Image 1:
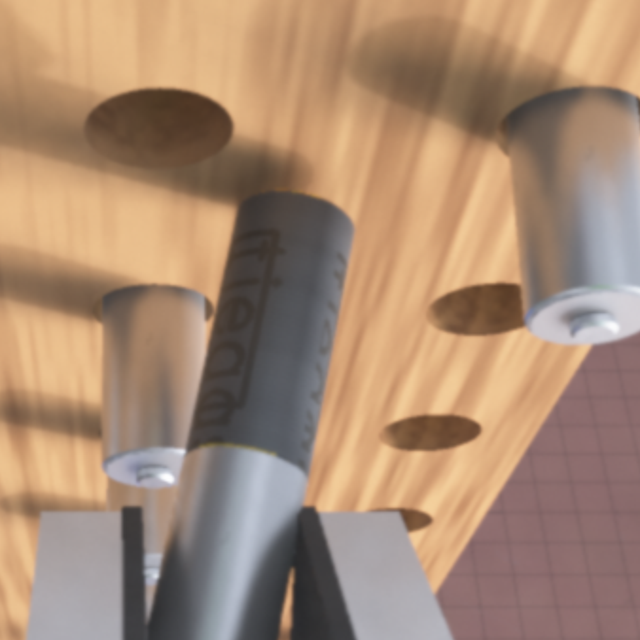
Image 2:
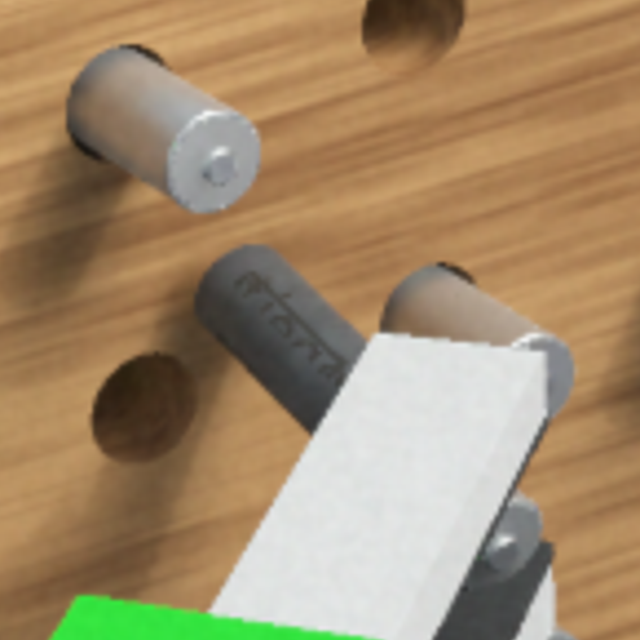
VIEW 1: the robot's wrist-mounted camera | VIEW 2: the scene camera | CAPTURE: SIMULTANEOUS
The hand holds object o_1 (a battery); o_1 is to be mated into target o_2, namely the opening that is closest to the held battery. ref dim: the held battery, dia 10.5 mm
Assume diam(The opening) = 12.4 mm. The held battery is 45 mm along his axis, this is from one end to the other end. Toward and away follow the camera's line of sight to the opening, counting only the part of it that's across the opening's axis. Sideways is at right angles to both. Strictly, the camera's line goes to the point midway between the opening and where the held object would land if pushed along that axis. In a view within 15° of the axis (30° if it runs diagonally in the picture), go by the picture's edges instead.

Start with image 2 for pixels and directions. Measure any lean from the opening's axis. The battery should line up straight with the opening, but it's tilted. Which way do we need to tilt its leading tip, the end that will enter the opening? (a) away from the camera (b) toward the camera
a
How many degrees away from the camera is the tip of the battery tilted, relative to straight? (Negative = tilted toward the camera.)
-9°
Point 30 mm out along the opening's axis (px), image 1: (161,469)
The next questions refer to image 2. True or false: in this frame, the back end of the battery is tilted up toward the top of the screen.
False
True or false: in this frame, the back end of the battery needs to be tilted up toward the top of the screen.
True
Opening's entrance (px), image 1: (158,129)
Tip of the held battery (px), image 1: (295,219)
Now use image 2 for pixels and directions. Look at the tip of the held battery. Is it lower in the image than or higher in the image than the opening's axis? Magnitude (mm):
15.6 mm higher
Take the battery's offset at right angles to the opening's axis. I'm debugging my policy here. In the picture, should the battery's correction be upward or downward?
Downward
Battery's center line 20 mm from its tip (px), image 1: (254,425)
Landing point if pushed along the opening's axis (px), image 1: (294,190)
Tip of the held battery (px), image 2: (236,285)
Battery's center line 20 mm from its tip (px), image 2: (349,398)
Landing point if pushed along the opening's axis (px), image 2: (221,275)
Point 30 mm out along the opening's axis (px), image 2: (310,532)
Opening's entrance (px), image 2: (144,408)
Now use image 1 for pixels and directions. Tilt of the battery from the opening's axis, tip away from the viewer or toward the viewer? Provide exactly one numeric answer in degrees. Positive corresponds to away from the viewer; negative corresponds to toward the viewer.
1
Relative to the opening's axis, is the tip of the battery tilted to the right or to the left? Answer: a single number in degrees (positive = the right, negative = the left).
12
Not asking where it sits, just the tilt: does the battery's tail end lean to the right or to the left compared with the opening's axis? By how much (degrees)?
12° left
